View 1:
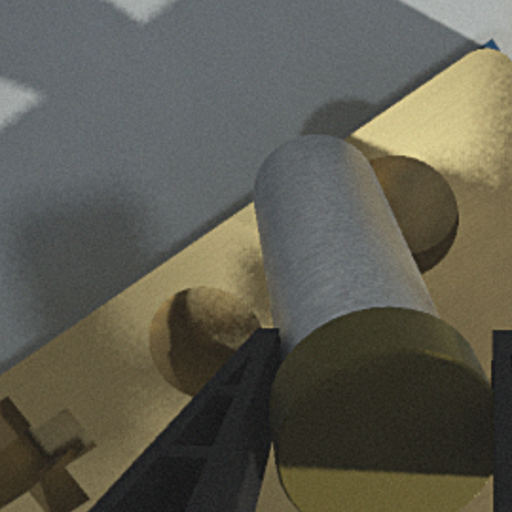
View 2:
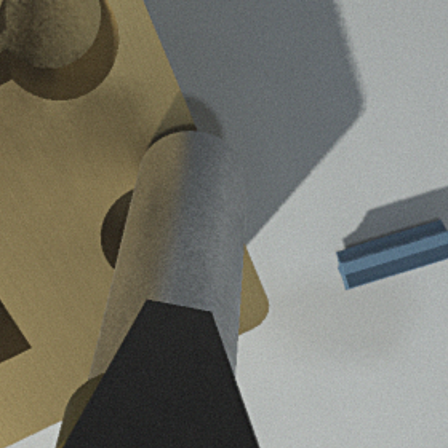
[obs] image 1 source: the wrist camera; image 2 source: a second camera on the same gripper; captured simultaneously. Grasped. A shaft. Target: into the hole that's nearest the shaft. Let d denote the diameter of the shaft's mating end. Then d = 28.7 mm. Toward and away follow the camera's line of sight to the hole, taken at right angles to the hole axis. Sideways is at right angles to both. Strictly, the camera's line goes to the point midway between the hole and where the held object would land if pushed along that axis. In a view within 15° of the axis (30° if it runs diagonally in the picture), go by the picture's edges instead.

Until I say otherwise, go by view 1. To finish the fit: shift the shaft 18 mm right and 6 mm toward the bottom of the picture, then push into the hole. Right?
Not yet. Swing the shaft's tail end 14 deg left and 15 deg toward the top of the picture, pivoting on its tip. Then make that move, and push it straight in.
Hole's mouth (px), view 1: [396, 218]
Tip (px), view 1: [315, 194]
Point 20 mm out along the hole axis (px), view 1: [389, 232]
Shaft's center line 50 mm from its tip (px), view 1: [345, 293]
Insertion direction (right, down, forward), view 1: [0.03, -0.26, 0.97]
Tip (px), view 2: [193, 181]
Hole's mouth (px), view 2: [154, 235]
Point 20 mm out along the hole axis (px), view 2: [168, 267]
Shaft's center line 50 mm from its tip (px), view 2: [174, 303]
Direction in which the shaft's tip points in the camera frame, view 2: [0.07, -0.70, 0.71]
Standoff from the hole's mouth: 5 mm
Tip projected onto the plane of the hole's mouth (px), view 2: [188, 174]
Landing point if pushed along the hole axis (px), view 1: [319, 191]
